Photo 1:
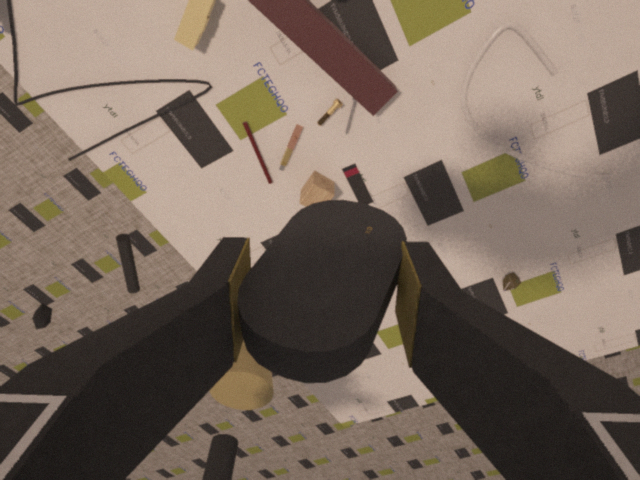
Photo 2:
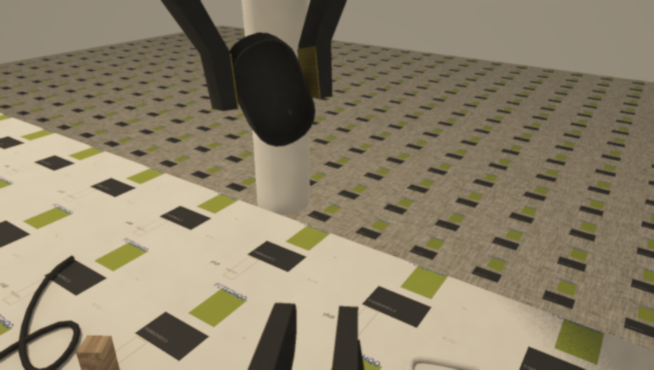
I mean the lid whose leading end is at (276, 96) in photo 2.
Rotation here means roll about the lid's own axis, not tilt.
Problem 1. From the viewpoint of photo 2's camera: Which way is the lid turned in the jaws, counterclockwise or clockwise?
counterclockwise
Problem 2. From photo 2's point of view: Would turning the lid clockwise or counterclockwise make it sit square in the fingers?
clockwise
